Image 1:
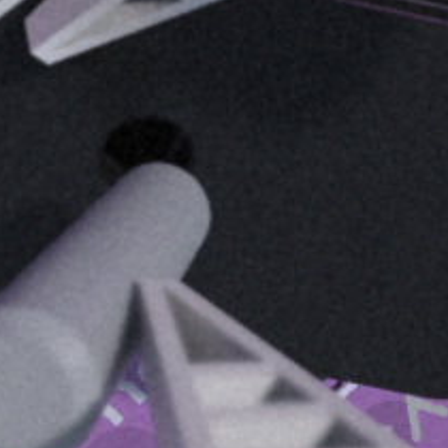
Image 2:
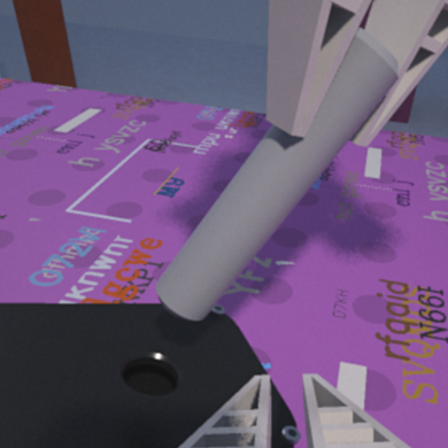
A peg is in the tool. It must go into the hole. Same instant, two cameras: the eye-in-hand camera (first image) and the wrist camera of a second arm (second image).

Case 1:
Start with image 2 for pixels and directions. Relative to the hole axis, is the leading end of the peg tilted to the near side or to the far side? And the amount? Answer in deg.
near side, 4 degrees
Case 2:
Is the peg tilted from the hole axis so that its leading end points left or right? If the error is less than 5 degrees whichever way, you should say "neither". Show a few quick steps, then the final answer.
Leading end at (177, 304)
50 mm back along its center line: (301, 144)
If it were straight, that would be at (235, 110)
The difference has a component of 74.6 px right
At about 4.71 px/mm, that's 74.6 / 4.71 = 15.8 mm
Its tail end leans asin(15.8 / 50) = 18° that way, so its leading end points left
Final answer: left
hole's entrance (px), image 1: (145, 162)
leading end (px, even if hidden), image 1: (161, 210)
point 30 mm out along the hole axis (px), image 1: (166, 233)
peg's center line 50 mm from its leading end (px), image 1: (80, 312)
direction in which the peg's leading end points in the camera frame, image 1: [0.29, -0.11, 0.95]
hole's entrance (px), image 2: (152, 373)
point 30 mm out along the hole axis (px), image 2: (177, 286)
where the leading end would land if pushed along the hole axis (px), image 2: (155, 376)
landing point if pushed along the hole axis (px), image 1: (144, 153)
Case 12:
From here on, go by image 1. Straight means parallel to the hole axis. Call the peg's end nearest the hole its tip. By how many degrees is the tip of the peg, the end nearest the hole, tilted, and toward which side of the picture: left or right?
14° to the right
